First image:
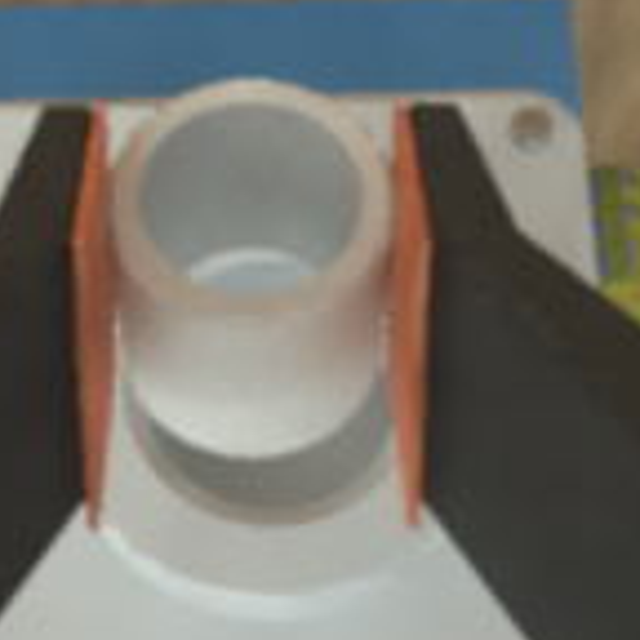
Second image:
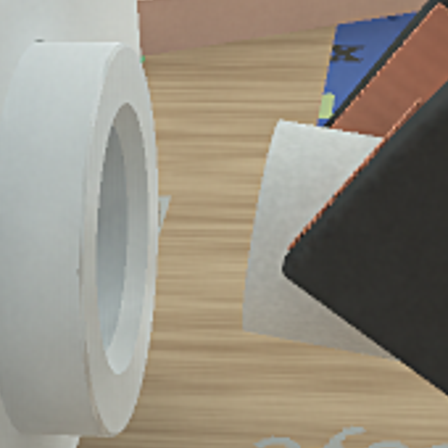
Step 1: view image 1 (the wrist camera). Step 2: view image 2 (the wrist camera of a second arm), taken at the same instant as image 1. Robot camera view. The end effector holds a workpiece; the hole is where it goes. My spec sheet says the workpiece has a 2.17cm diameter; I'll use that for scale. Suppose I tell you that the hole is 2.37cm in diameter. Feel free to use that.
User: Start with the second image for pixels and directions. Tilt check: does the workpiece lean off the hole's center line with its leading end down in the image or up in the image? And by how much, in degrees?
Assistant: 9° up
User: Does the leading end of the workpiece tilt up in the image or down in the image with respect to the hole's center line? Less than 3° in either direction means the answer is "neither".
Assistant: up
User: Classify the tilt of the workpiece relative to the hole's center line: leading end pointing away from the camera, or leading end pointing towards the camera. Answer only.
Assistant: towards
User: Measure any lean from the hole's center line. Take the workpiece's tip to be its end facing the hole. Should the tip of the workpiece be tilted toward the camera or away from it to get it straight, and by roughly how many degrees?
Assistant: Away from the camera, 3°
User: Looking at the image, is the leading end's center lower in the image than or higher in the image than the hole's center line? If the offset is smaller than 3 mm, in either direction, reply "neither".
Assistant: neither
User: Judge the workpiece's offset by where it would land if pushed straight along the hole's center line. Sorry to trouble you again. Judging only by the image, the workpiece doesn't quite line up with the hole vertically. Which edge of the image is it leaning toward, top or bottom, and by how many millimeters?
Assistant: Top, 1.7 mm
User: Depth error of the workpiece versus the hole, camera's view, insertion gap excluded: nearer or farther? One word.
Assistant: farther
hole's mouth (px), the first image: [271, 374]
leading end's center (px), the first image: [251, 335]
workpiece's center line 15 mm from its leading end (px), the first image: [251, 244]
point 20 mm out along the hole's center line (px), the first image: [267, 299]
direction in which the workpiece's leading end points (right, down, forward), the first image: [0.01, 0.59, 0.81]
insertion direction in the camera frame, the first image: [0.04, 0.45, 0.89]
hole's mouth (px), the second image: [124, 237]
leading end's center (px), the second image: [262, 224]
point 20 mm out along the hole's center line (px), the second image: [317, 243]
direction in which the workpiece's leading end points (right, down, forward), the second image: [-0.97, -0.16, 0.16]
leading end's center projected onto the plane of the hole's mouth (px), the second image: [125, 220]
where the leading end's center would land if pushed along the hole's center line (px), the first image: [256, 386]
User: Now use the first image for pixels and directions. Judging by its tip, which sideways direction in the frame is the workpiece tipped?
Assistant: Left
